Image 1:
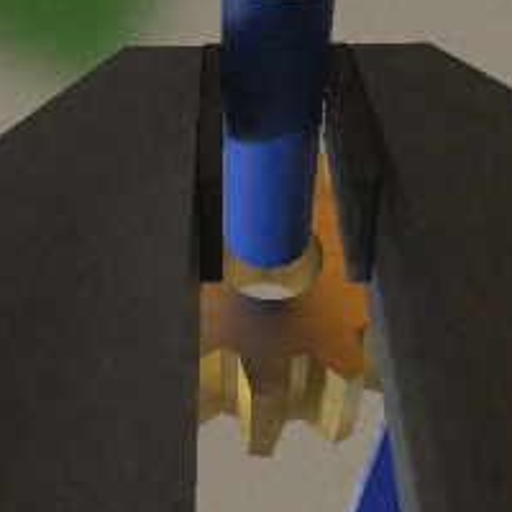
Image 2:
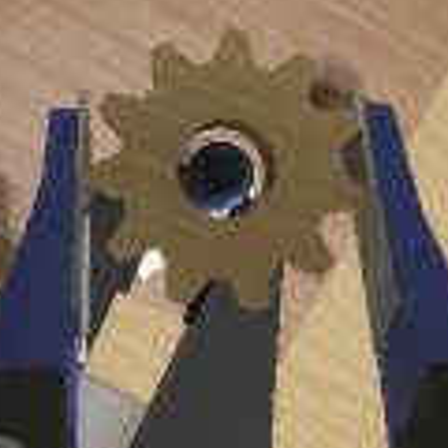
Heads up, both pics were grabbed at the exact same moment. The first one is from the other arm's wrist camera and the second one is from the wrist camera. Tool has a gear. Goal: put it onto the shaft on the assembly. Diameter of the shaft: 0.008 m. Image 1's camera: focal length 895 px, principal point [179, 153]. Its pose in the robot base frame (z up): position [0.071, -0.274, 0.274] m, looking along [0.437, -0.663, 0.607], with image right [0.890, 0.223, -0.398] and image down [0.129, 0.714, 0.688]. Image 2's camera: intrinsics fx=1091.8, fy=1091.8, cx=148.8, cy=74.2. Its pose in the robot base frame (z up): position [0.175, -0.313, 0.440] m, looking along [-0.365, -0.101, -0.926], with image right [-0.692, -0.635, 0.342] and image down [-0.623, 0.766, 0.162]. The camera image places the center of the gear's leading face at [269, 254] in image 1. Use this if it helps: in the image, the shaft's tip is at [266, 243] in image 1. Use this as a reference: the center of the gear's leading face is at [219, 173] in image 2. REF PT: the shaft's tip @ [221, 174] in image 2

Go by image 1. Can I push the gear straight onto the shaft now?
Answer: Yes. It's lined up and straight, so push it straight on.
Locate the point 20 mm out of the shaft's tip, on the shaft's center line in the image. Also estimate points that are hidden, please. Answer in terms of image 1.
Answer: [261, 351]
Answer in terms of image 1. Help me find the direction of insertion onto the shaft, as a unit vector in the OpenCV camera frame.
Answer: [-0.04, -0.67, -0.74]
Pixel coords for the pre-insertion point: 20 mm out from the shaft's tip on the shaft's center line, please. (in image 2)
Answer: [233, 165]
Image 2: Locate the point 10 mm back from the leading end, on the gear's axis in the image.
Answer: [224, 169]
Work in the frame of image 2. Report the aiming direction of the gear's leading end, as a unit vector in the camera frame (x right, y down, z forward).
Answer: [0.00, 0.14, 0.99]
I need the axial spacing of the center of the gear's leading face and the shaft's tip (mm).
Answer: 1.4 mm
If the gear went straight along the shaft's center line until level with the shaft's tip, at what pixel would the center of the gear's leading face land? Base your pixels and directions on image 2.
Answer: [218, 174]
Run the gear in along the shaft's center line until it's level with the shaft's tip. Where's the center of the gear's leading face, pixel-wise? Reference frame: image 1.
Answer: [270, 245]
